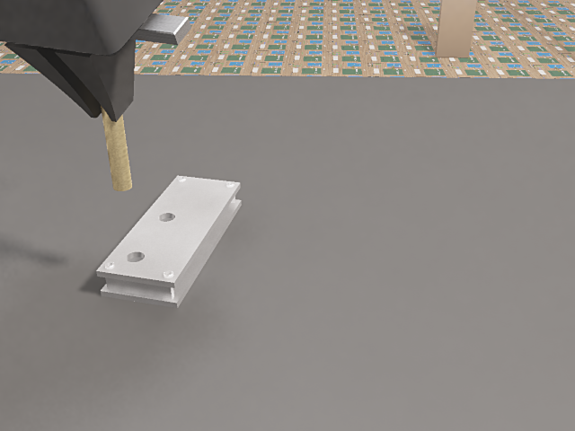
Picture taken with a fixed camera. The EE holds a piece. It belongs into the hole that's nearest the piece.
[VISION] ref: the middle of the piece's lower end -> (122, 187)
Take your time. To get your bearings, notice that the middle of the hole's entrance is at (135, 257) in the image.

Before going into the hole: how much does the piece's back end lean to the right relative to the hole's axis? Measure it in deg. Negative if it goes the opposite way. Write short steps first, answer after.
Lower end at (122, 187)
30 mm back along its center line: (115, 135)
If it were straight, that would be at (114, 135)
The difference has a component of 1.1 px to the right
At about 2.0 px/mm, that's 1.1 / 2.0 = 0.6 mm
Its back end leans asin(0.6 / 30) = 1° that way, so its lower end points to the left
=> 1
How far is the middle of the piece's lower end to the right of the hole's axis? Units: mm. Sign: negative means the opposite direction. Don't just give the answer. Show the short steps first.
Lower end at (122, 187), hole at (135, 257)
Gap along the axis ≈ 45.3 mm
Pushed straight in, it lands at (134, 256)
Its miss has a component of 1.0 px to the left
Scale that way ≈ 1.79 px/mm
Offset = 1.0 / 1.79 = 0.6 mm
=> -0.6
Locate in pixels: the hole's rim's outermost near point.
(136, 262)
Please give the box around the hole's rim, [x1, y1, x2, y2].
[125, 251, 144, 262]
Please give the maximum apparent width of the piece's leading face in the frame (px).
19 px
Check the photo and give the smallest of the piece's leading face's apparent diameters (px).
8 px
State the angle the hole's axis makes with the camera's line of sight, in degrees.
56°
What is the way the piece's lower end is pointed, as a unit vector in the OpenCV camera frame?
[0.00, 0.87, 0.49]
